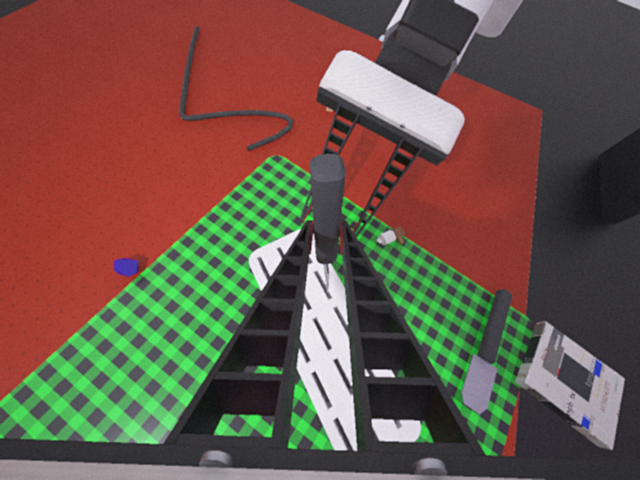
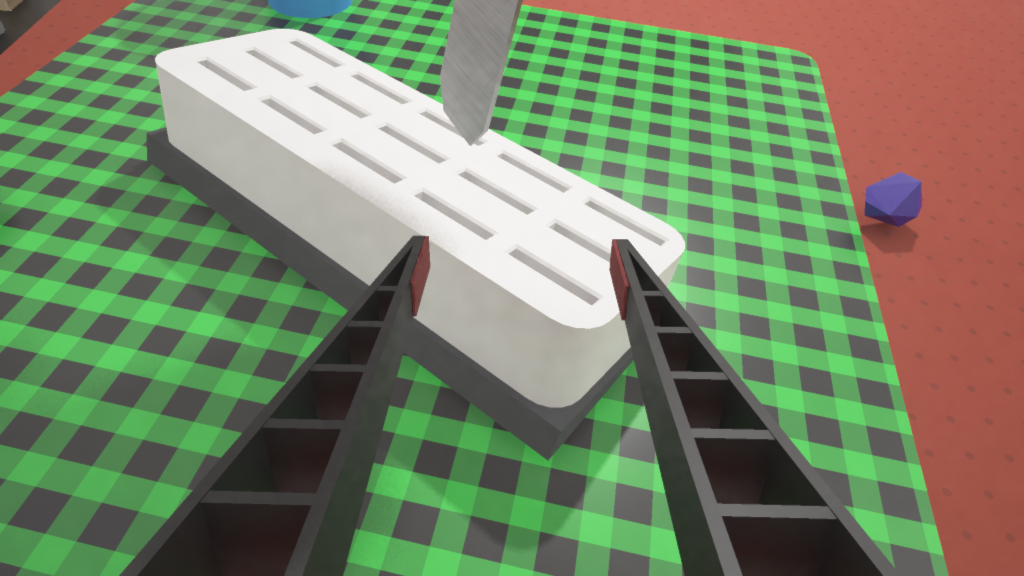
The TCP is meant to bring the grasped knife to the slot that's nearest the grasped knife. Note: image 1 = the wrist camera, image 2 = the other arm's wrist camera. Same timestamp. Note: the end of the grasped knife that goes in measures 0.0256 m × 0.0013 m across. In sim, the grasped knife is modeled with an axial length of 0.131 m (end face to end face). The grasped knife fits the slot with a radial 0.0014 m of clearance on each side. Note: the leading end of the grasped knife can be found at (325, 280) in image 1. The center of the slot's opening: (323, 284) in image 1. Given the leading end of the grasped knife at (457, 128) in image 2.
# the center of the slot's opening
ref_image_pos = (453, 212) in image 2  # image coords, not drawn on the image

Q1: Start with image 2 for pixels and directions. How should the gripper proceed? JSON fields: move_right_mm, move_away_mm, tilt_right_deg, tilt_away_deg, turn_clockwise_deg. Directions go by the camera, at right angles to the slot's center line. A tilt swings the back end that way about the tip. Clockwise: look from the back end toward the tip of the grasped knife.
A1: {"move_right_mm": 2.3, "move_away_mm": -1.5, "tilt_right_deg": -4, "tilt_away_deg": 6, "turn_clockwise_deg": -21}

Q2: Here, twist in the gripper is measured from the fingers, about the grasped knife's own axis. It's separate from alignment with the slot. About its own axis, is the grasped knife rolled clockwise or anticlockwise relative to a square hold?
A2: anticlockwise

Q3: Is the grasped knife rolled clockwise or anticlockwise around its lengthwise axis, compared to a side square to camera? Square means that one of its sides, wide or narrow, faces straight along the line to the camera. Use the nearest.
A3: anticlockwise
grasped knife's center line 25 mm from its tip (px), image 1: (325, 268)
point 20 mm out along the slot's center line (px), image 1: (323, 279)
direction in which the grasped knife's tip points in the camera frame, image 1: [0.01, 0.48, 0.88]
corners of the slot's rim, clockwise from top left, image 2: (413, 193), (422, 189), (494, 232), (485, 238)
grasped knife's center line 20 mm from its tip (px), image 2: (472, 61)
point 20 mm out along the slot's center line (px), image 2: (462, 153)
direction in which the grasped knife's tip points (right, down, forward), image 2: [-0.24, 0.67, 0.70]
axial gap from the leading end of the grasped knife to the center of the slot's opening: 26.4 mm
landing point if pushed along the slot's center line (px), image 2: (445, 208)
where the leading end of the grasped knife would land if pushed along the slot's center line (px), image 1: (324, 287)
